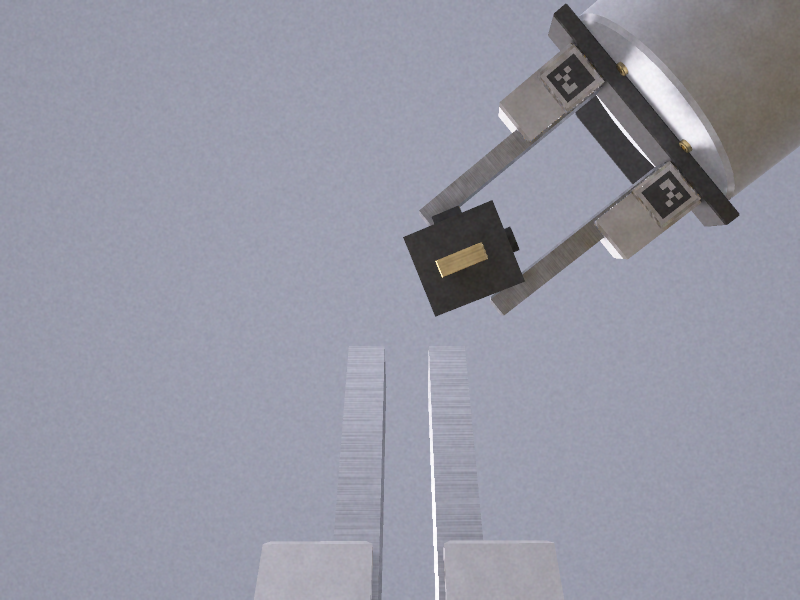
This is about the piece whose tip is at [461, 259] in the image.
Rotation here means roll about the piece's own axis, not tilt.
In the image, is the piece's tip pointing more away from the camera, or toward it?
Toward
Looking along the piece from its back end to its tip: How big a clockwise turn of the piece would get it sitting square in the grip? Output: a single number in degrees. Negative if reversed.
16.9
